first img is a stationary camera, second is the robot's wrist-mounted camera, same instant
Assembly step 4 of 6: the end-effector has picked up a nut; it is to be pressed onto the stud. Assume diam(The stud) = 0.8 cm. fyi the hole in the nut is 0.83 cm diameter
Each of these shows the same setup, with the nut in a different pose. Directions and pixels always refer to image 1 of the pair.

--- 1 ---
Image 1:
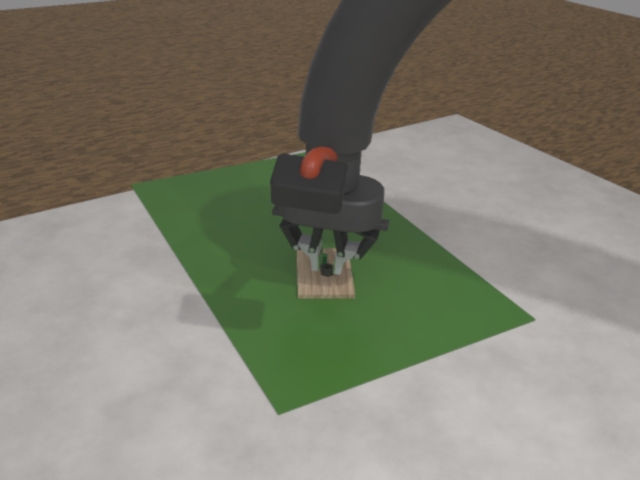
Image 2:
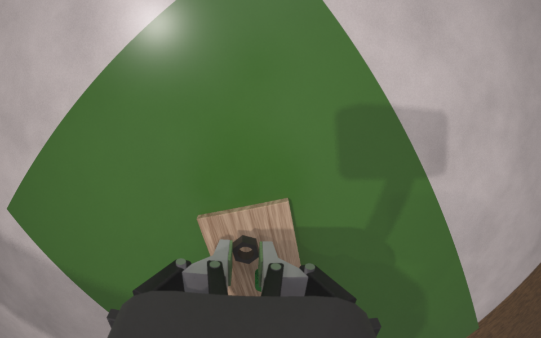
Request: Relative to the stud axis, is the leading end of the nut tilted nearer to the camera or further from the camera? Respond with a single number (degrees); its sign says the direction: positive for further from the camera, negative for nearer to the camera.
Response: 0.0

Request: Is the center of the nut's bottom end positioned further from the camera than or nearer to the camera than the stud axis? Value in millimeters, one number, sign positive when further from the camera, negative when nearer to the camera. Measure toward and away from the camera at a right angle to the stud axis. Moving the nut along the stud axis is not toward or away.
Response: -32.7

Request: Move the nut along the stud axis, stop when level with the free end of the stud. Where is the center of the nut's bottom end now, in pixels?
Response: [327, 273]

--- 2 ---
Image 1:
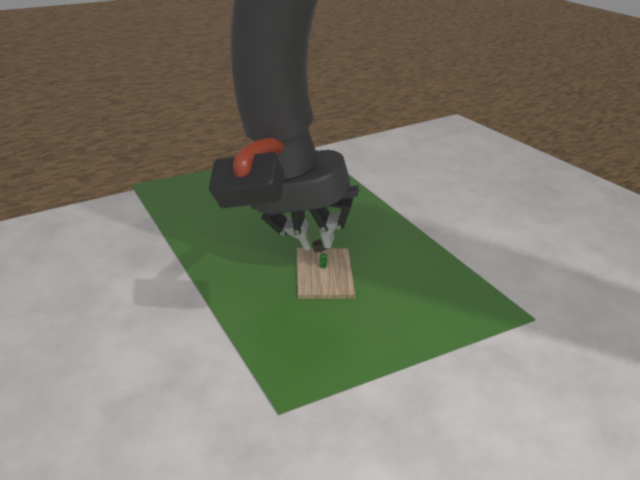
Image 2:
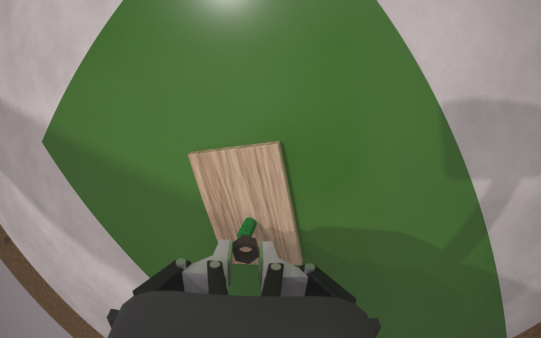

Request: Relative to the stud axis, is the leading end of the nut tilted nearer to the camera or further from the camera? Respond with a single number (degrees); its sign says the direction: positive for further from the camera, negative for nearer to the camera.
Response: 3.8

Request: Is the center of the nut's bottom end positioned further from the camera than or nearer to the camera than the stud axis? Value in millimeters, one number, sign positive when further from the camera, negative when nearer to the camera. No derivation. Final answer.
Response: 0.5

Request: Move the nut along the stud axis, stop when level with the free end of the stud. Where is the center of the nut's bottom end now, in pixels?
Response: [320, 254]

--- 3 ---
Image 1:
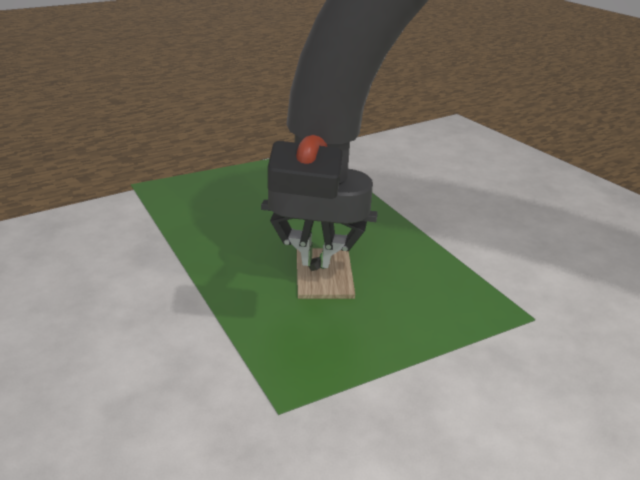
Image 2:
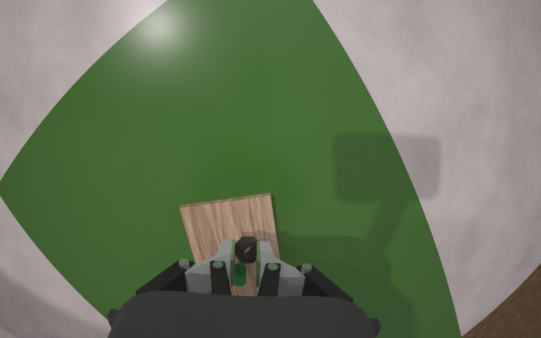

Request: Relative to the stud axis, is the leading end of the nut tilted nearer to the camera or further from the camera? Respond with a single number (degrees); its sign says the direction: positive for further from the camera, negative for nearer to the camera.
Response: -4.8

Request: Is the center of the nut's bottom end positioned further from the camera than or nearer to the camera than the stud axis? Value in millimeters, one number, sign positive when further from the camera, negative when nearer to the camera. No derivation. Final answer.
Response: -27.6

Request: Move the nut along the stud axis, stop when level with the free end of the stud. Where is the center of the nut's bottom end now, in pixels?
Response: [316, 270]
